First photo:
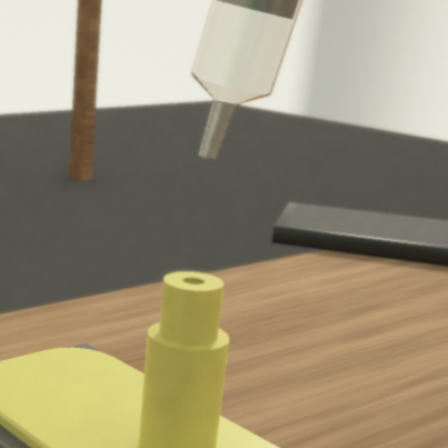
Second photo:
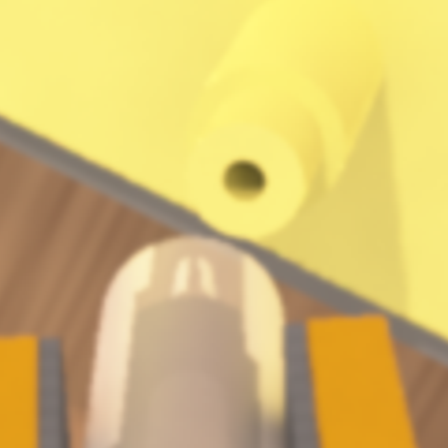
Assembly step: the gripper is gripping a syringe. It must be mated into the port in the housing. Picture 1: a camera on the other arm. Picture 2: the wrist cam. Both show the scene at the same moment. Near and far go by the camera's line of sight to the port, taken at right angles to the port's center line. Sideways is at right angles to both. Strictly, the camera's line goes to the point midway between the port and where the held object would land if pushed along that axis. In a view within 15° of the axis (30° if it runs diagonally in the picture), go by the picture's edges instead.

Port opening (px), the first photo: [193, 280]
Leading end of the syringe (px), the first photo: [207, 156]
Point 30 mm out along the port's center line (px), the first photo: [211, 106]
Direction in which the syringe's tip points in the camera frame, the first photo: [-0.23, 0.90, 0.37]
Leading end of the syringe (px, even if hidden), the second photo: [194, 274]
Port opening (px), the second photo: [244, 180]
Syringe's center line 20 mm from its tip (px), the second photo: [190, 359]
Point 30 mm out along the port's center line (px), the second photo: [171, 315]
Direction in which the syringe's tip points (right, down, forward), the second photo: [0.05, -0.37, 0.93]
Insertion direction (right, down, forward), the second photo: [0.24, -0.43, 0.87]
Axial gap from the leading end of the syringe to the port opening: 21.8 mm
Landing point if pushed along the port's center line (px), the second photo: [245, 179]
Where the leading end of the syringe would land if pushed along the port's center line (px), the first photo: [194, 280]

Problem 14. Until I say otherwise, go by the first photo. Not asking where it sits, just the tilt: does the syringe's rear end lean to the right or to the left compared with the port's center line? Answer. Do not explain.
Right

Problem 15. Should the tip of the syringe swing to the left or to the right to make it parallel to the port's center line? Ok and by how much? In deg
12° right

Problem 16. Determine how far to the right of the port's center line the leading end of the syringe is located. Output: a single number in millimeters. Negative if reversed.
0.1

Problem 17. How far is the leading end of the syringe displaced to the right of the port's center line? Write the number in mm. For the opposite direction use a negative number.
0.1

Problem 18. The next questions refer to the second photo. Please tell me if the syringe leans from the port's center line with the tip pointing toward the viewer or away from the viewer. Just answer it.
Away

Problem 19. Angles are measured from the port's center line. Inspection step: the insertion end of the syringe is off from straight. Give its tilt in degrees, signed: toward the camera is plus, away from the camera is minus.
-9°
